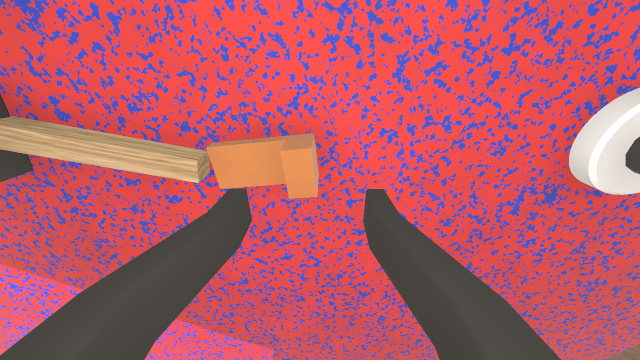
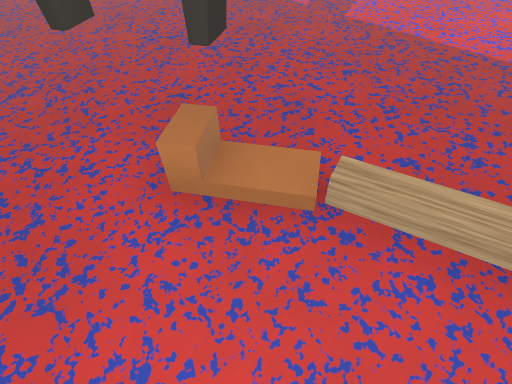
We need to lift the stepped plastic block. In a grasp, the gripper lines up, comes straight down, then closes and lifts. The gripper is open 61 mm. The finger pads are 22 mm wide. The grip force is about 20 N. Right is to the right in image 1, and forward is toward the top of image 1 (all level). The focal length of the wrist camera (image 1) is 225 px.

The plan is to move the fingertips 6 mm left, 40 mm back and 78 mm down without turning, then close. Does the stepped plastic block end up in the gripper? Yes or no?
No
